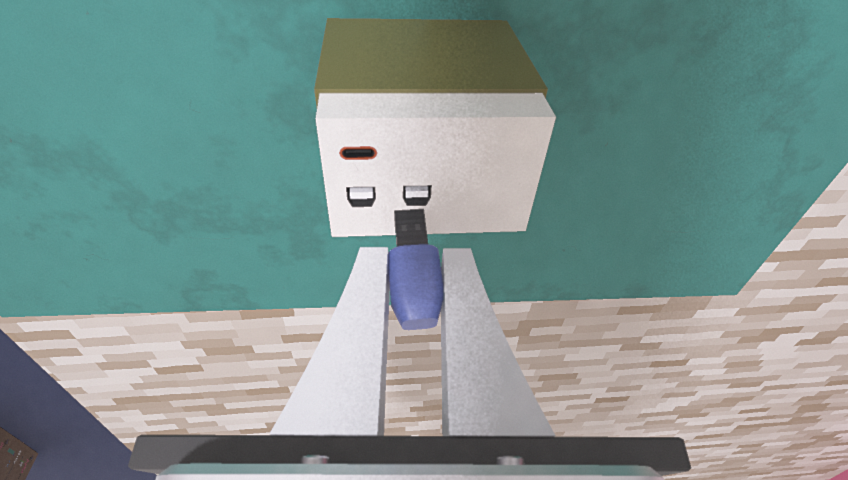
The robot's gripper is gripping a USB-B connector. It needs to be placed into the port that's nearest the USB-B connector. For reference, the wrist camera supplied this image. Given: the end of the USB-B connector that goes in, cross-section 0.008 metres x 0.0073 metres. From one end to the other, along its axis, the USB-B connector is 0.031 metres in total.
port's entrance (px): (416, 195)
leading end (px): (408, 215)
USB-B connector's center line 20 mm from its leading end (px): (415, 283)
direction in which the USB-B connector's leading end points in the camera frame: [-0.10, -0.88, 0.47]
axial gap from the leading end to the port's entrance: 10.1 mm
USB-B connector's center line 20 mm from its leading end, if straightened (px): (413, 270)
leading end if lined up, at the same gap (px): (419, 219)
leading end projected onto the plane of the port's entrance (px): (406, 192)
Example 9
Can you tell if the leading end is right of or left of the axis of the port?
left
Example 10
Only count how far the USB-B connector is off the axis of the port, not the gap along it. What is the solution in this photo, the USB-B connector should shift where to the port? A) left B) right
B
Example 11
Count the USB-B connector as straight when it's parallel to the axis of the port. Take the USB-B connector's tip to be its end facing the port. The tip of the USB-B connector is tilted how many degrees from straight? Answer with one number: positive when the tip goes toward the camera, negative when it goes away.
+18°
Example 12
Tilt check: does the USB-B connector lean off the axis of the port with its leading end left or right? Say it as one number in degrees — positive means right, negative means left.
0
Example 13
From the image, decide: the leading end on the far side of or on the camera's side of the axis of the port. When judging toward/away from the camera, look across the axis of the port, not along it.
camera's side
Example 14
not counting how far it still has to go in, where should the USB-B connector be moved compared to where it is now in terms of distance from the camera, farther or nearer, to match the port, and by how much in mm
farther, 1.6 mm
